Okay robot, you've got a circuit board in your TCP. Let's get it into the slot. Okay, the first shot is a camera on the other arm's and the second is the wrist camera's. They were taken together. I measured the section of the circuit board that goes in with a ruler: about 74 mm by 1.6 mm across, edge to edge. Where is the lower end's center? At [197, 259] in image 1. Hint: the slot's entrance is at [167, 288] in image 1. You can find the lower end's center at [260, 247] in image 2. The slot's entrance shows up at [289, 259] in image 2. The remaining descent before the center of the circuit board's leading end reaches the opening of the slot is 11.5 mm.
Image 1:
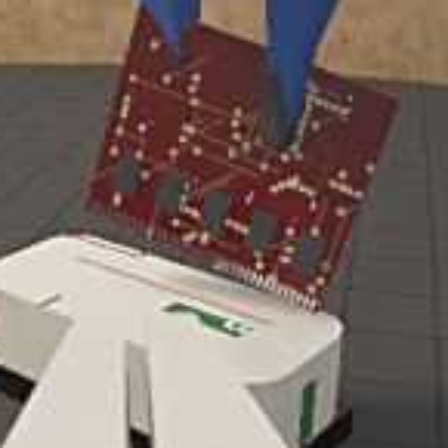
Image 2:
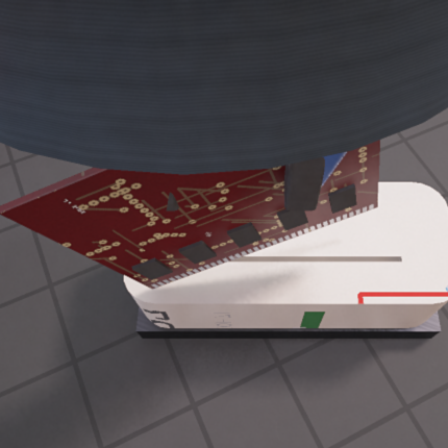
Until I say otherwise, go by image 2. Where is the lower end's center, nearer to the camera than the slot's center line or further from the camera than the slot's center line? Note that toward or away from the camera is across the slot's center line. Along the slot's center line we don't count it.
Nearer
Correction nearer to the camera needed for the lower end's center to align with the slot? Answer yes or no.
No
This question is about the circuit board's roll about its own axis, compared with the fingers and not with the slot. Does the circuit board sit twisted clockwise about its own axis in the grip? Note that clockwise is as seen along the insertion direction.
No
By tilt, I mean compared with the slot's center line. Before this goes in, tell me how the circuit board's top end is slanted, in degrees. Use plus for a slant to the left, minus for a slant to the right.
+13°
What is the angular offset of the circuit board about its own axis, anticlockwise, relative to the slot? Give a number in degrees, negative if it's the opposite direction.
+15
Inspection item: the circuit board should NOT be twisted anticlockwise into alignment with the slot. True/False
True
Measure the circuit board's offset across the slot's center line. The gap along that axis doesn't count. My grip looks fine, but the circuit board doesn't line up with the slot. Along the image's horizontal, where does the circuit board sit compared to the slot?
To the left of it.
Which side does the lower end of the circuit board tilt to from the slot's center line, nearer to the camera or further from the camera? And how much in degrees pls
Further, 10°
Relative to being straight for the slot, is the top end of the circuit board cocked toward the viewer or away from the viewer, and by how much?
Toward the viewer, 10°
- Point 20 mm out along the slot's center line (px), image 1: [166, 224]
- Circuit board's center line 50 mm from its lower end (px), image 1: [251, 94]
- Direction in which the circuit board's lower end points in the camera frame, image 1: [-0.27, 0.81, 0.52]
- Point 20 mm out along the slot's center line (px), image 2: [294, 229]
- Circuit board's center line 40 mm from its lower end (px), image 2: [219, 192]
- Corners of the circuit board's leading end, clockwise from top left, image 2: [156, 283], [370, 205], [372, 209], [157, 287]
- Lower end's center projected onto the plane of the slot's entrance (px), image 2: [260, 263]
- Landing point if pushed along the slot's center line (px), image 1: [197, 295]
